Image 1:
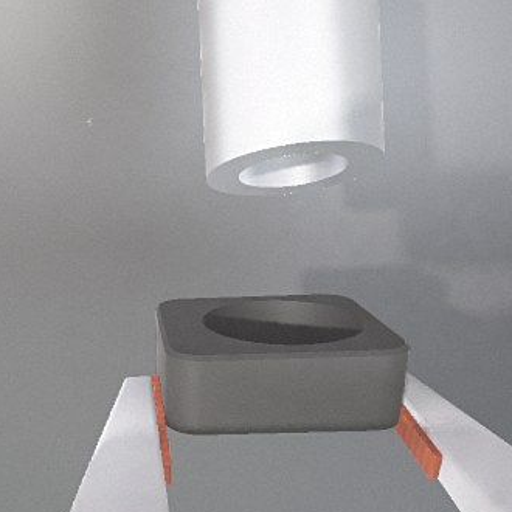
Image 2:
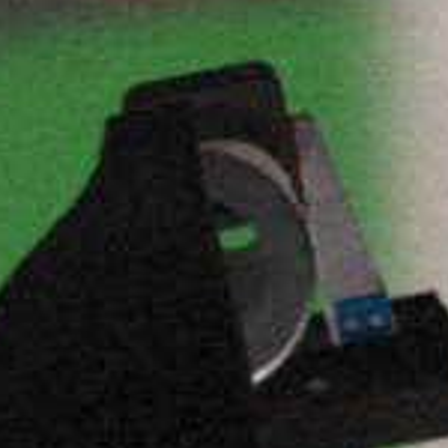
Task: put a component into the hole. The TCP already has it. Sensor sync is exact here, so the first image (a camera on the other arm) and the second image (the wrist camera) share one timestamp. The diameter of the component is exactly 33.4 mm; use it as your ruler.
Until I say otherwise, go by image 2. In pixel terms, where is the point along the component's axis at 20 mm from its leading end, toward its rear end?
(223, 213)
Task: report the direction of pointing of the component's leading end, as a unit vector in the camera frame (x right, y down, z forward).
[0.10, 0.00, 1.00]
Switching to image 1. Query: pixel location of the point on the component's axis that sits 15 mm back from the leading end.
(289, 93)
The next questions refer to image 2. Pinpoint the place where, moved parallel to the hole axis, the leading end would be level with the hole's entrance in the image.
(221, 161)
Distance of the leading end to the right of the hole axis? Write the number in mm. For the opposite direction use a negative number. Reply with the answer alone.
0.0
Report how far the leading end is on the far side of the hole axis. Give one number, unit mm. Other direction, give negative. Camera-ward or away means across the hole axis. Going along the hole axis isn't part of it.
0.1
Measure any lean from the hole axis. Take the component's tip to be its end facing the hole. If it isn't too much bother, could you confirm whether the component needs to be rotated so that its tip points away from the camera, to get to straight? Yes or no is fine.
No
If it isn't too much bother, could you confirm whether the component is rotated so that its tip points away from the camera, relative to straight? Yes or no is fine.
Yes
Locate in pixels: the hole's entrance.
(221, 161)
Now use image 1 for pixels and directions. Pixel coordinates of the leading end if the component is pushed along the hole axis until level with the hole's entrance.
(282, 320)
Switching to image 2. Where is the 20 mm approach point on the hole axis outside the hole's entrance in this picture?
(225, 190)
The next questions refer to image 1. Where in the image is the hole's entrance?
(282, 320)
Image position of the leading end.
(292, 171)
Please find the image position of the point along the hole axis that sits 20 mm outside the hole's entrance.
(288, 224)
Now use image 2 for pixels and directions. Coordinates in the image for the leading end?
(227, 207)
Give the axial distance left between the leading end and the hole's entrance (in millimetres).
30.1
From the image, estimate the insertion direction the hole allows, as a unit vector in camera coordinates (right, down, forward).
[0.00, -0.35, 0.94]
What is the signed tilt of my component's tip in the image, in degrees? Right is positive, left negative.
3°
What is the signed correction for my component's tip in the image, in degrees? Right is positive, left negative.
-3°
